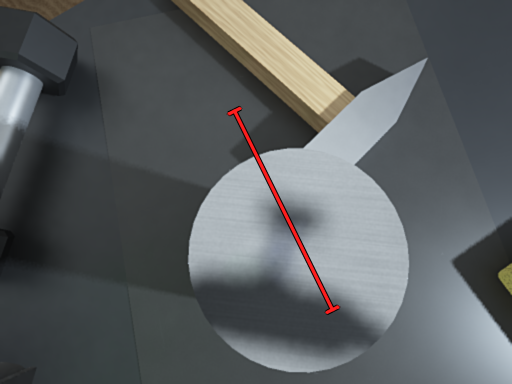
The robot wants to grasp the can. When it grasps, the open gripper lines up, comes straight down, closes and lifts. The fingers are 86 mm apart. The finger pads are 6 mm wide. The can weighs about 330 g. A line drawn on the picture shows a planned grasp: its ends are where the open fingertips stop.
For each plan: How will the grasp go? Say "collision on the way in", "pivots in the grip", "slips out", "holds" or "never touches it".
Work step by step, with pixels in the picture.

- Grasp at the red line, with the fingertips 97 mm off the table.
Open fingertips: [234, 111] and [332, 309]
Way in: a finger hits the can at [342, 325].
Answer: collision on the way in
